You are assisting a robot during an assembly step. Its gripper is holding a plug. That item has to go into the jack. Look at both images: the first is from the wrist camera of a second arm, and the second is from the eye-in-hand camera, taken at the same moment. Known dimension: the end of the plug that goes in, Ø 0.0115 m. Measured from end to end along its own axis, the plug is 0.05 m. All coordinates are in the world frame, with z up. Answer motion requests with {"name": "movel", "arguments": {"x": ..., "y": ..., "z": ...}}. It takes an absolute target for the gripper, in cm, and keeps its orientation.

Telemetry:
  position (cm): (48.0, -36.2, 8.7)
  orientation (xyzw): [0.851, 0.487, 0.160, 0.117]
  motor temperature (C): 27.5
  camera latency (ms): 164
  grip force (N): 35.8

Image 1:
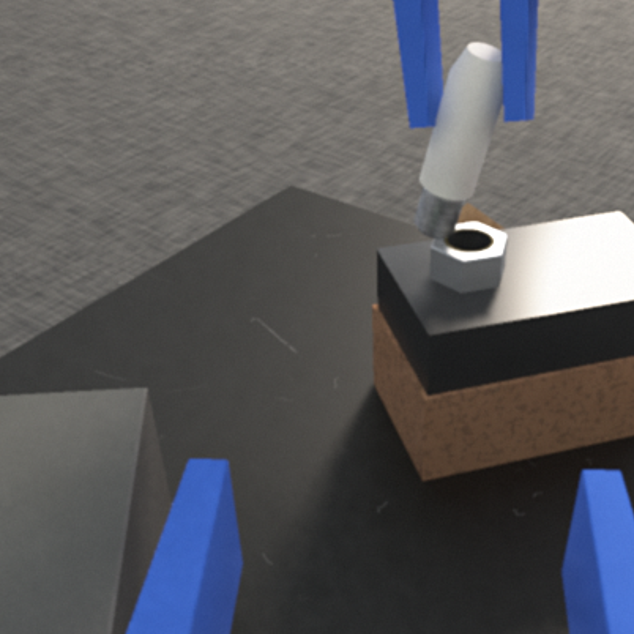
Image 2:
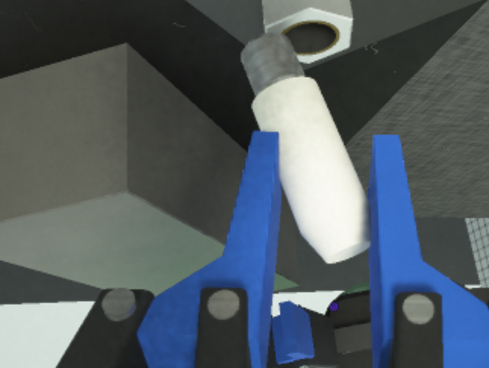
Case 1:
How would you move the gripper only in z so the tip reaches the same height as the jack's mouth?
{"name": "movel", "arguments": {"x": 48.0, "y": -36.2, "z": 8.6}}
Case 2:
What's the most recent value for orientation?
[0.851, 0.487, 0.160, 0.117]
